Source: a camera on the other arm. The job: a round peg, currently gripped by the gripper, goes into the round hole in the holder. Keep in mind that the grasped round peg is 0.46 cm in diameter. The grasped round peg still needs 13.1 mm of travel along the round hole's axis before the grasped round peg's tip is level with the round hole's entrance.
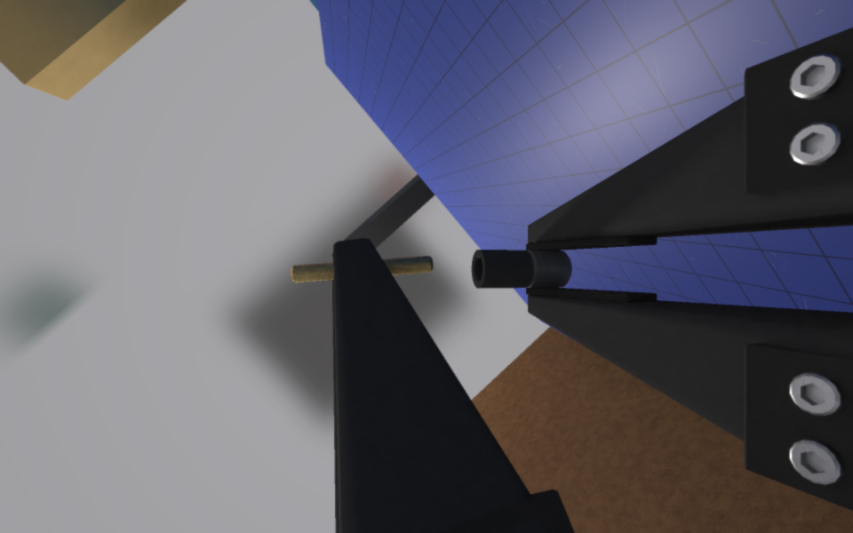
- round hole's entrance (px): [478, 269]
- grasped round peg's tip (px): [432, 263]
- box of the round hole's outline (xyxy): [474, 257, 482, 280]
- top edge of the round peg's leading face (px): [431, 258]
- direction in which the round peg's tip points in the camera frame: [0.99, -0.07, 0.12]
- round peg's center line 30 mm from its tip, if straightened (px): [321, 263]
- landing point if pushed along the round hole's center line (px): [476, 263]
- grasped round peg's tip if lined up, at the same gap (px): [433, 269]
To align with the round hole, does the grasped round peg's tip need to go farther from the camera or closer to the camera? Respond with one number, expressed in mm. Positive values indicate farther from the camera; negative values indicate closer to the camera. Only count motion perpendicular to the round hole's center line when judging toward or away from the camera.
-1
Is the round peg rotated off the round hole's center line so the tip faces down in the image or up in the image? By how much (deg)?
up, 4°
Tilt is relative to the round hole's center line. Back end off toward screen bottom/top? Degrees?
Toward screen bottom, 4°
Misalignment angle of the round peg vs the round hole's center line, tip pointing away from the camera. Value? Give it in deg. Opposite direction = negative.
-7
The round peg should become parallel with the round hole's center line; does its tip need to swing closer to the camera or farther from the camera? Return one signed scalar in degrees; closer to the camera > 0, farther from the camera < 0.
-7
